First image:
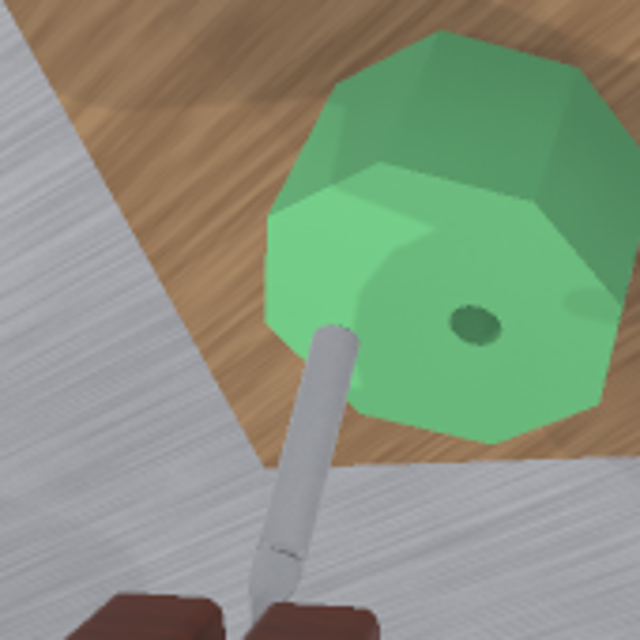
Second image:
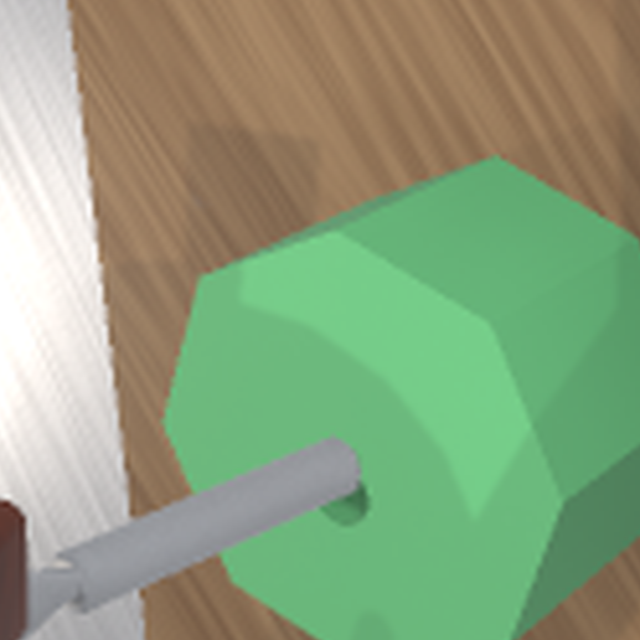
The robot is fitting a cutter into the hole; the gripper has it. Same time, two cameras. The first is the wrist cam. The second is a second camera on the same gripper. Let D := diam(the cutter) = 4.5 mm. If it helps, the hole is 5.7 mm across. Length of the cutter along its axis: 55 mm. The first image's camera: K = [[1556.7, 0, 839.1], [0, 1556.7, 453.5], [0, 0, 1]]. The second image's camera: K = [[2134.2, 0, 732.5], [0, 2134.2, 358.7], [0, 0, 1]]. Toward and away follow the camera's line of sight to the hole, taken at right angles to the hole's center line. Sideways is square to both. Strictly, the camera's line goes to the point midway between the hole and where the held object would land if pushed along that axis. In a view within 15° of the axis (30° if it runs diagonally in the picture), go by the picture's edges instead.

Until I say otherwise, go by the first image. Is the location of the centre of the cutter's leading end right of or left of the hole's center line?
left
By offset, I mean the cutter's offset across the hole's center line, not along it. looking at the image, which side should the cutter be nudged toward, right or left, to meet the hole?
right
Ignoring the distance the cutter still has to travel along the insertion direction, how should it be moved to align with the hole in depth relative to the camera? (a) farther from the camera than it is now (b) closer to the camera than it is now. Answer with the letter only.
a
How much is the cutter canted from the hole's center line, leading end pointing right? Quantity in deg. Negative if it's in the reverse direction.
-7
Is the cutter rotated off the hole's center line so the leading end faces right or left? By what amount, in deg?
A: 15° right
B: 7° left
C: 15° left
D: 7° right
B
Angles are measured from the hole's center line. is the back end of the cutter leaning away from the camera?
yes
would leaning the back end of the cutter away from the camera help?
no
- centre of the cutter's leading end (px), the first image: [337, 335]
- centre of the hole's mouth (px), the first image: [475, 325]
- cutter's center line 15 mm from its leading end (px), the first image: [304, 465]
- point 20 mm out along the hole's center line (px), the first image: [428, 462]
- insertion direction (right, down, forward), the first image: [0.07, -0.72, 0.69]
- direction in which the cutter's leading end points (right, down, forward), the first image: [0.04, -0.85, 0.53]
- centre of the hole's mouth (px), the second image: [340, 494]
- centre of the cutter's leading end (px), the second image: [344, 463]
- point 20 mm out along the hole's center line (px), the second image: [182, 595]
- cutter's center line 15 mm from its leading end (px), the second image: [184, 533]
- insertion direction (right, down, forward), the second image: [0.43, -0.32, 0.84]
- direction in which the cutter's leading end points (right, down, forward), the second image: [0.61, -0.29, 0.74]
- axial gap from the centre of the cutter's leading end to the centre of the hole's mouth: 11.0 mm
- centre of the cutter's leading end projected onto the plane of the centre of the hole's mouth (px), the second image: [425, 412]
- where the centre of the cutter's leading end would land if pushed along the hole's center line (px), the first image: [368, 264]
